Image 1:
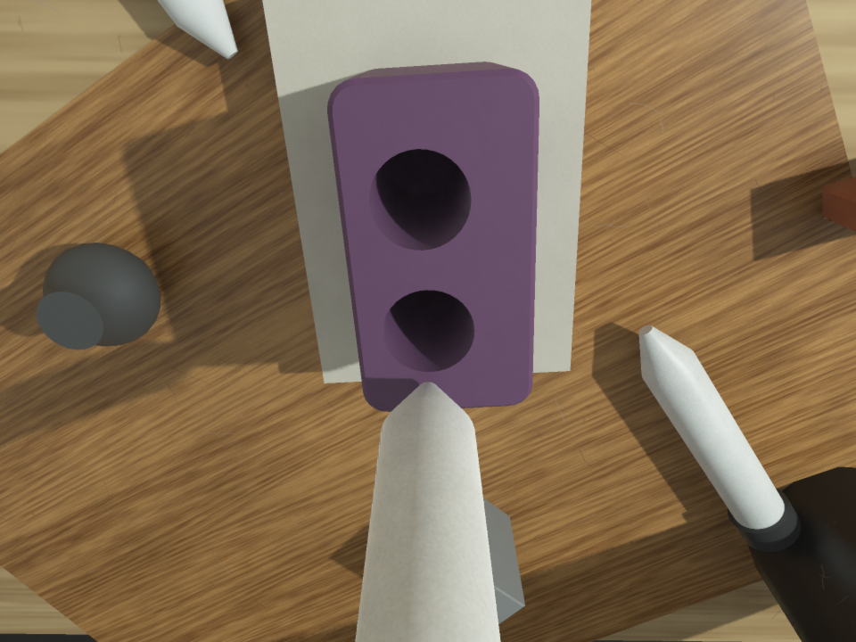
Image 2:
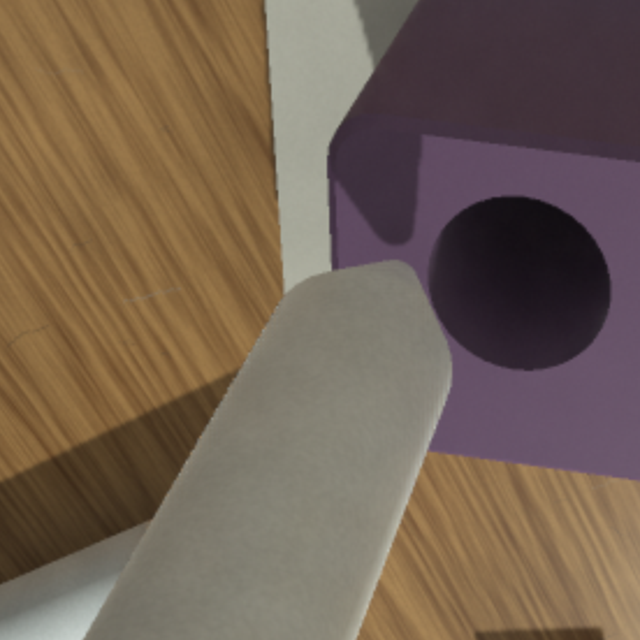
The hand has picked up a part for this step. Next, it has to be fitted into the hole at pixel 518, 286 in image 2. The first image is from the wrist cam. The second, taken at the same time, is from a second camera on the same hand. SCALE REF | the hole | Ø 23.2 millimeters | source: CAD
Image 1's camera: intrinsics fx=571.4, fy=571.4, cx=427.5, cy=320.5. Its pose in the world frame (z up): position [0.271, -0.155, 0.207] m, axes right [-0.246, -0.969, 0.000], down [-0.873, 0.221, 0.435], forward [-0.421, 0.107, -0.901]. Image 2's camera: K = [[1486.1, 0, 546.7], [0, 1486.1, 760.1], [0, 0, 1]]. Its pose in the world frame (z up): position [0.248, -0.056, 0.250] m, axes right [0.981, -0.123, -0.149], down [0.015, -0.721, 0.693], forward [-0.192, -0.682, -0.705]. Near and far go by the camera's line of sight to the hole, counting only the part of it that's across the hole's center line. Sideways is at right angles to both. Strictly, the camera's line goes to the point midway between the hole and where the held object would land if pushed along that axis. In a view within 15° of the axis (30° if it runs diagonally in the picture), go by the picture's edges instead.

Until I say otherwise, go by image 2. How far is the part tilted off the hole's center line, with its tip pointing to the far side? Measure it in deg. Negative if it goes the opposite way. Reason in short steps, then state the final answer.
If it were straight, the part would be seen about 30° from end-on
It's seen about 30° from end-on
Its tail end leans 30 - 30 = 0°
Final answer: 0

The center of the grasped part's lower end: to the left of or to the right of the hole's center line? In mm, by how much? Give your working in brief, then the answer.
Tip at (397, 280), hole at (518, 286)
Gap along the axis ≈ 4.4 mm
Pushed straight in, it lands at (404, 264)
Its miss has a component of 114.4 px left
Scale that way ≈ 8.14 px/mm
Offset = 114.4 / 8.14 = 14.1 mm
Final answer: Left, 14.1 mm
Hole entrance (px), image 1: (428, 332)
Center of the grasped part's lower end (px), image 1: (428, 390)
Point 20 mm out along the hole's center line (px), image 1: (428, 373)
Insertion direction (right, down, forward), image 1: [0.00, -0.43, 0.90]
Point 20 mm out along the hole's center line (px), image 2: (490, 368)
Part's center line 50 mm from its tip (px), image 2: (285, 515)
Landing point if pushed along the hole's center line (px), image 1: (428, 381)
